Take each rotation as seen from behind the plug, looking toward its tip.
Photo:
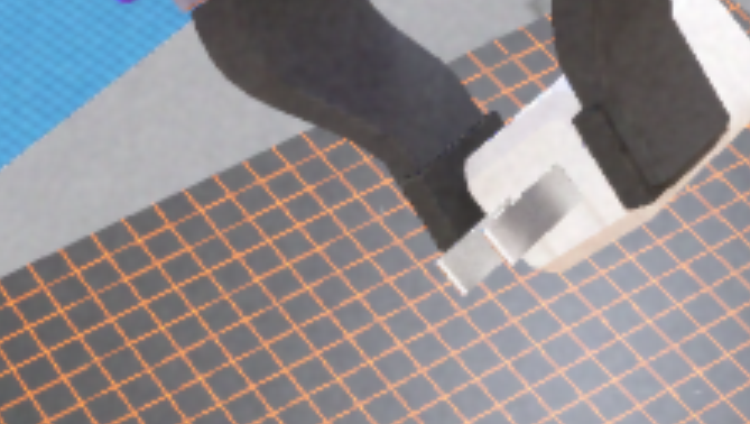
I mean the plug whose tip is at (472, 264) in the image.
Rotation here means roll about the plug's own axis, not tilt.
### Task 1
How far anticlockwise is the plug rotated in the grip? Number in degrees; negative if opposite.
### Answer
-11
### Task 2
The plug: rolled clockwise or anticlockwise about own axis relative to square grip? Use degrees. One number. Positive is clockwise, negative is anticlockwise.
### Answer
+11
